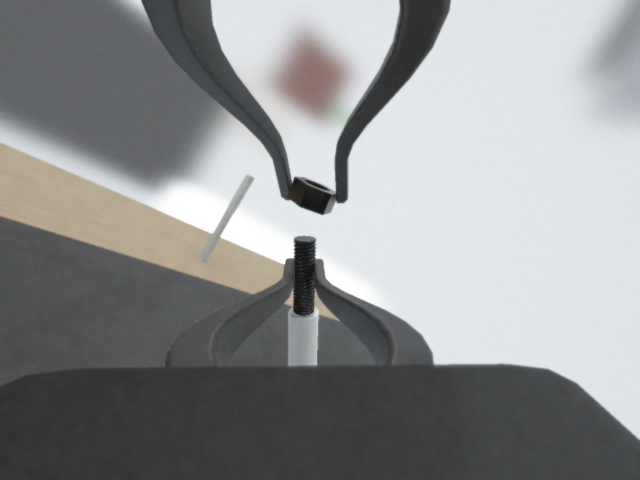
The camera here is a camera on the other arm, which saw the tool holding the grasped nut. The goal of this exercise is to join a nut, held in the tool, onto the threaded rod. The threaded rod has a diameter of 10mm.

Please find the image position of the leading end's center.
[309, 205]
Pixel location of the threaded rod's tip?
[304, 238]
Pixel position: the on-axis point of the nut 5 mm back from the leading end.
[313, 193]
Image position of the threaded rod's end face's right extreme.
[316, 238]
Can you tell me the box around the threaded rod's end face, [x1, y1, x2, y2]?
[293, 235, 316, 241]
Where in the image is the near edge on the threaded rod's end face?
[304, 241]
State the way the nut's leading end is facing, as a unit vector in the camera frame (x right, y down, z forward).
[-0.38, 0.87, 0.31]
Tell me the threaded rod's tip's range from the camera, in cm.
10.9 cm
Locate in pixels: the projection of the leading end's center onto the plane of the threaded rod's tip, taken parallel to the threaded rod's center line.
[308, 241]
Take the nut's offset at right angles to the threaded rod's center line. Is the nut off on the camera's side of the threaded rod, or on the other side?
the camera's side
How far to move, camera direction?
4.2 mm away from the camera.
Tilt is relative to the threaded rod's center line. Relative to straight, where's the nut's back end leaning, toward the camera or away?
It's leaning toward the camera.
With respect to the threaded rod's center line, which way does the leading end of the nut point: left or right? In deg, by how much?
left, 20°
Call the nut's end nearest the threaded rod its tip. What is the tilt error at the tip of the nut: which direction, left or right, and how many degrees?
Left, 20°
